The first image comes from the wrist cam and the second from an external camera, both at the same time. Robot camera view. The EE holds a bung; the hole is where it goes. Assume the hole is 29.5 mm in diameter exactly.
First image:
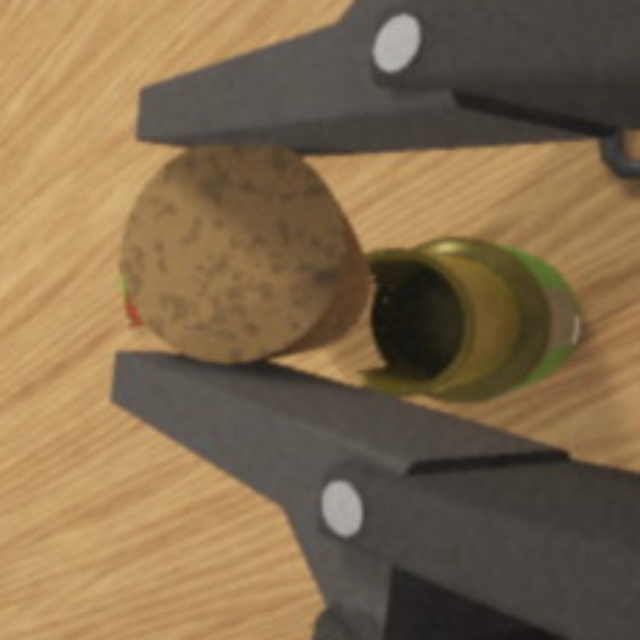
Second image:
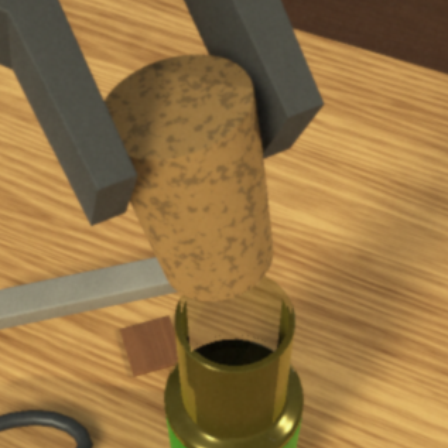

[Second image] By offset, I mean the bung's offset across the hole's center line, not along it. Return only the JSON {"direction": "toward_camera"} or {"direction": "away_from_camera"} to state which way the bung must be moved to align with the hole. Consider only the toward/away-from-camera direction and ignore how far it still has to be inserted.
{"direction": "away_from_camera"}

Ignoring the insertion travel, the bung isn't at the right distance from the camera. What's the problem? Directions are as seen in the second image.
It's too close to the camera.

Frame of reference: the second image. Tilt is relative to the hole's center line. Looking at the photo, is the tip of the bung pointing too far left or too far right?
It's pointing too far right.

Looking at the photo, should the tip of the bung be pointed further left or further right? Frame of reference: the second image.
It should be pointed further left.

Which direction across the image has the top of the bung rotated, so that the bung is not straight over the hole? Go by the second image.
Left

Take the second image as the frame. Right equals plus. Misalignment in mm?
-4.2 mm

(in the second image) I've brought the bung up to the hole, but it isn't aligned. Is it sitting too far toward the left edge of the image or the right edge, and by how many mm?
The left edge, 4.2 mm

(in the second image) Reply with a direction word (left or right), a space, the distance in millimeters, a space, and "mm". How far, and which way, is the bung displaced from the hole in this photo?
left 4.2 mm

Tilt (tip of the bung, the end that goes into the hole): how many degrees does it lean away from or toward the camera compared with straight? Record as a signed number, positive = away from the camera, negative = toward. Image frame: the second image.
-7°
